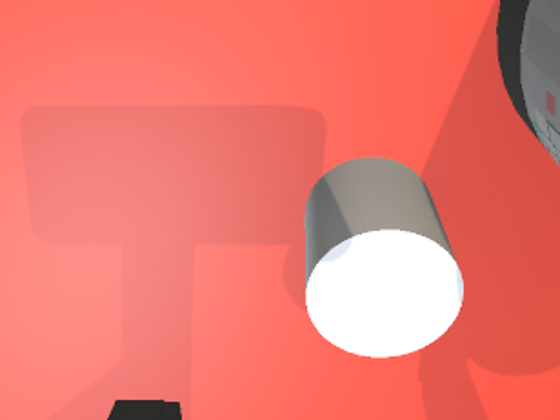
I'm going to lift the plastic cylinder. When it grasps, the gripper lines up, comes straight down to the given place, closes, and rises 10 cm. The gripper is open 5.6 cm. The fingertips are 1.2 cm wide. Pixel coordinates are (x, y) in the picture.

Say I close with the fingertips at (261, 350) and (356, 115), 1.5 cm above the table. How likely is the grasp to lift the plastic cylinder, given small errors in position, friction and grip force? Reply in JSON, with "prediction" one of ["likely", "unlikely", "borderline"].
{"prediction": "borderline"}
